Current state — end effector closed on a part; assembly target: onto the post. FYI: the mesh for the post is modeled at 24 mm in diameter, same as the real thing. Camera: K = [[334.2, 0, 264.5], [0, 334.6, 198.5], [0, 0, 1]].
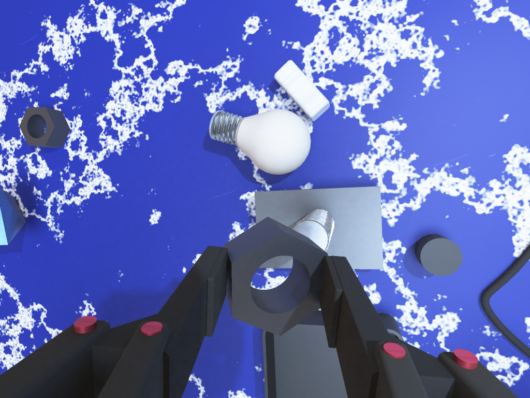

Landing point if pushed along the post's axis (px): [287, 243]
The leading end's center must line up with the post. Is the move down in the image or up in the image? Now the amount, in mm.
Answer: Up, 3 mm
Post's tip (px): [309, 239]
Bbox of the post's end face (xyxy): [290, 220, 327, 257]
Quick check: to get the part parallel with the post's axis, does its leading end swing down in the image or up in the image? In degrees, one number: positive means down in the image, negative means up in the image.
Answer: +9
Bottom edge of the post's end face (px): [308, 257]
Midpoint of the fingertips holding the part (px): [274, 275]
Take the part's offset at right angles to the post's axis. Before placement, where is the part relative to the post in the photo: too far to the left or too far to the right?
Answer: It's too far to the left.
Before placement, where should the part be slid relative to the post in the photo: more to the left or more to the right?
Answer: It should be slid more to the right.
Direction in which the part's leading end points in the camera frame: [-0.26, -0.21, 0.94]
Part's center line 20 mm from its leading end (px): [280, 284]
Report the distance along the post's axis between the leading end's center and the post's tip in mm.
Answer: Can't tell exactly when looking along the axis: about 36 to 57 mm. A look from the side would settle it.
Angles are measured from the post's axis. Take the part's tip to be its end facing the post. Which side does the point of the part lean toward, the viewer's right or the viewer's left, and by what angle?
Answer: The viewer's left, 28°
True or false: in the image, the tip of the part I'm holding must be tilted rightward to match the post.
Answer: True
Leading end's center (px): [267, 264]
